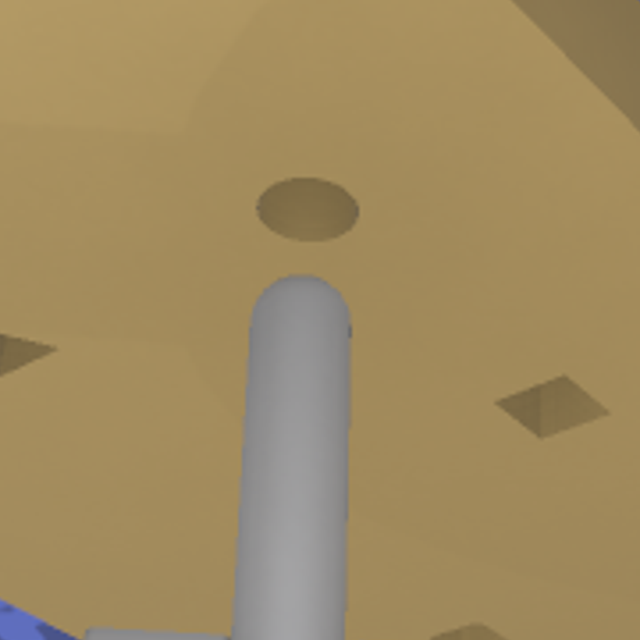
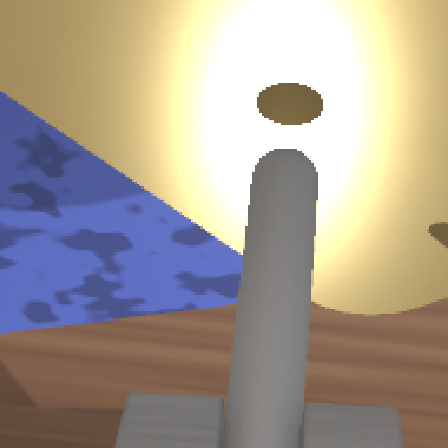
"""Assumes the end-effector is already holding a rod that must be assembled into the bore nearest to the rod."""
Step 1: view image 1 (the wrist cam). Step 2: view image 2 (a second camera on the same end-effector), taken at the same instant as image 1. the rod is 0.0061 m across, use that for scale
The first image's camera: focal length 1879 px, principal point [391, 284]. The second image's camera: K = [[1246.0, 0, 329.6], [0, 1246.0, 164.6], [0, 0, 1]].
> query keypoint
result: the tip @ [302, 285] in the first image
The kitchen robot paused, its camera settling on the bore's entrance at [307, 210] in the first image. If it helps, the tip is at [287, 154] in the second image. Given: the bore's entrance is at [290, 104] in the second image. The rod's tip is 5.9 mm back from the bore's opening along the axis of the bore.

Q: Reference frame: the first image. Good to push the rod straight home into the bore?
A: Yes. It's lined up and straight, so push it straight in.
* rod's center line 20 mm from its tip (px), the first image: [290, 575]
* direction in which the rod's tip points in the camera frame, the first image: [0.00, -0.80, 0.60]
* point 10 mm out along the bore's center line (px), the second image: [284, 190]
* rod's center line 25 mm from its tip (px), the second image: [265, 404]
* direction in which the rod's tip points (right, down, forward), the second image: [0.05, -0.80, 0.59]
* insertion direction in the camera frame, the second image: [0.03, -0.80, 0.60]
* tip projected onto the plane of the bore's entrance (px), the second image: [290, 104]
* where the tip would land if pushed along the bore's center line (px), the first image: [307, 210]
